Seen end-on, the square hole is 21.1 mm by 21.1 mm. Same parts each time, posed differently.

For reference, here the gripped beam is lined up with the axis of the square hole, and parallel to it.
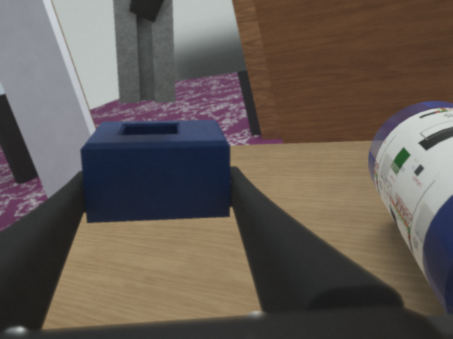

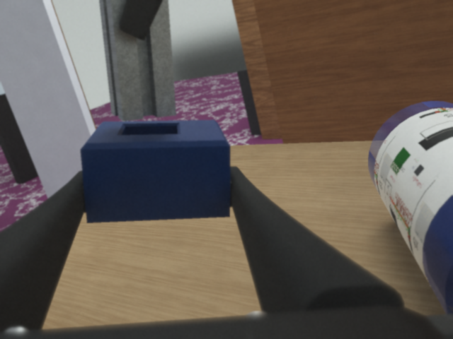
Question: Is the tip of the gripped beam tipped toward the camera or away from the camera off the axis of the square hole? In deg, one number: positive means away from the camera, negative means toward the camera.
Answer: 0
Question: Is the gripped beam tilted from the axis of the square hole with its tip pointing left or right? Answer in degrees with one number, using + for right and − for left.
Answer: 2
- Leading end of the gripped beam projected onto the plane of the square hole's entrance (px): [143, 128]
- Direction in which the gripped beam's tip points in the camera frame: [0.03, 0.96, 0.29]
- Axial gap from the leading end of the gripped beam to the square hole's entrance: 0.6 cm

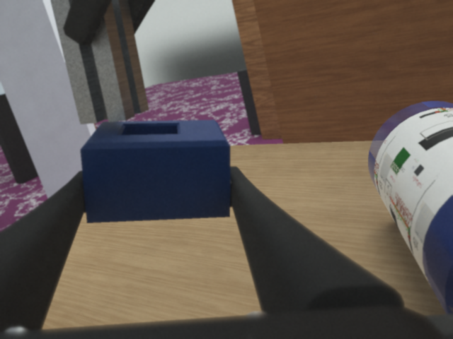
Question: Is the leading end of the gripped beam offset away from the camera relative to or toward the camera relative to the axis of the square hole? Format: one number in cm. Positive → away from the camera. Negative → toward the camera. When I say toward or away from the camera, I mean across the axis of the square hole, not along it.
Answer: 0.9
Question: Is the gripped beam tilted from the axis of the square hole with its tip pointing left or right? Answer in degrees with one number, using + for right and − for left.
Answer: 8
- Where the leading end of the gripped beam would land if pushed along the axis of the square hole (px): [116, 125]
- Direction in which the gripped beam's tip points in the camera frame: [0.14, 0.94, 0.30]
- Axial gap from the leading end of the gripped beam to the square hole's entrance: 0.3 cm

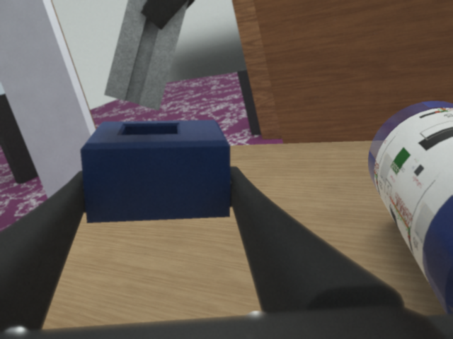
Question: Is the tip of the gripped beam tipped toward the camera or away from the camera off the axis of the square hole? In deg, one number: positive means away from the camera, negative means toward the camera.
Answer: -6
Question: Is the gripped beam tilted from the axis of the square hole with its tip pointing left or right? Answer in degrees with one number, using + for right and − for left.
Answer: -17
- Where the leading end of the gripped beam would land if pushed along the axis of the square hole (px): [134, 128]
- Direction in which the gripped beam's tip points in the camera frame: [-0.28, 0.95, 0.13]
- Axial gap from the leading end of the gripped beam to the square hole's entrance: 1.0 cm
